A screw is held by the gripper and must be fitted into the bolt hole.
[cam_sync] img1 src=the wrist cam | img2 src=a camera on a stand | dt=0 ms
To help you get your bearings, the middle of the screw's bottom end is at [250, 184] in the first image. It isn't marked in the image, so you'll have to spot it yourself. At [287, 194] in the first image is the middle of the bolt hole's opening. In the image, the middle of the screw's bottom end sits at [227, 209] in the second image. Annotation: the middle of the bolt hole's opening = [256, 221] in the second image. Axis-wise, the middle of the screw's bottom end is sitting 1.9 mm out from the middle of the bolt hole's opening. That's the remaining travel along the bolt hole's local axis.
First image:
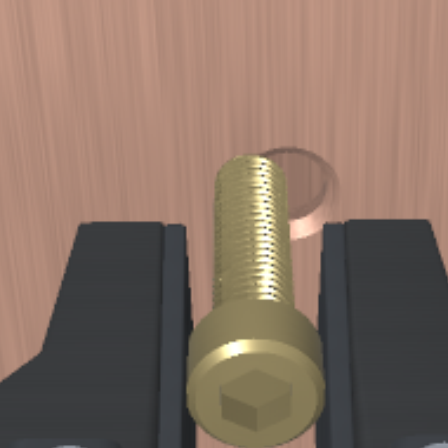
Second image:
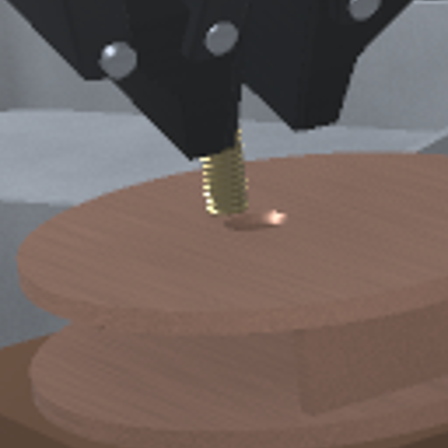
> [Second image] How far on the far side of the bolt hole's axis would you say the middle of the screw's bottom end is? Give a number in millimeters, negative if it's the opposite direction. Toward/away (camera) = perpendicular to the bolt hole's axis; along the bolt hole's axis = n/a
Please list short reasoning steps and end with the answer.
The second image: tip at [227, 209], bolt hole at [256, 221]
The first image: tip at [250, 184], bolt hole at [287, 194]
Let g be the gap along the axis, d the offset away from the second image's camera, and s the offset to the right in the second image
s ≈ -3.7 mm
In the second image it looks 2.0 mm out along the axis: 0.96 g + 0.27 d = 2.0
In the first image it looks -0.9 mm out along the axis: 0.52 g - 0.73 d + 0.45 s = -0.9
Solving: g = 2.0 mm, d = 0.4 mm
Final answer: +0.4
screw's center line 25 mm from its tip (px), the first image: [255, 371]
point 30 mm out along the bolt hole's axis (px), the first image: [296, 426]
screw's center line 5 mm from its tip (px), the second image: [224, 174]
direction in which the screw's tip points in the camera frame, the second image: [0.09, 0.98, 0.18]
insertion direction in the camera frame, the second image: [0.10, 0.98, 0.19]
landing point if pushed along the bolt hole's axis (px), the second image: [229, 223]
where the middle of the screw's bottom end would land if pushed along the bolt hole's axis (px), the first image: [250, 172]
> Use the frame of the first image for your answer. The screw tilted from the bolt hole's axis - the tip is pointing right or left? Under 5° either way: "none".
none
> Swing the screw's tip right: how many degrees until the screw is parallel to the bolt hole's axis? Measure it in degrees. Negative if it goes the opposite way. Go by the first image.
+1
